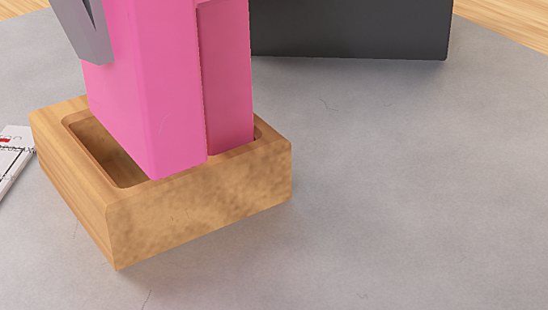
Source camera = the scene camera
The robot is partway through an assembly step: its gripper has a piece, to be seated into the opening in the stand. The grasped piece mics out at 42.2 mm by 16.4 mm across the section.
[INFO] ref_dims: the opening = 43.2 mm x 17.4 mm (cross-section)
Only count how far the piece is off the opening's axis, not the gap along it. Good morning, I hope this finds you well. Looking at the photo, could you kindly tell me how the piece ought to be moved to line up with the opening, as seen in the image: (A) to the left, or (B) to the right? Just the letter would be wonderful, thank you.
A
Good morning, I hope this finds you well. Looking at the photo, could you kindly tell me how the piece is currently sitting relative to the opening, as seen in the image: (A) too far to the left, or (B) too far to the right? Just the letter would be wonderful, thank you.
B
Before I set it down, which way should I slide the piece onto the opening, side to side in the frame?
Left
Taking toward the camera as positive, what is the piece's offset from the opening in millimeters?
24 mm
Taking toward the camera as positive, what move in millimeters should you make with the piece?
-24 mm
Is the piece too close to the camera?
Yes.
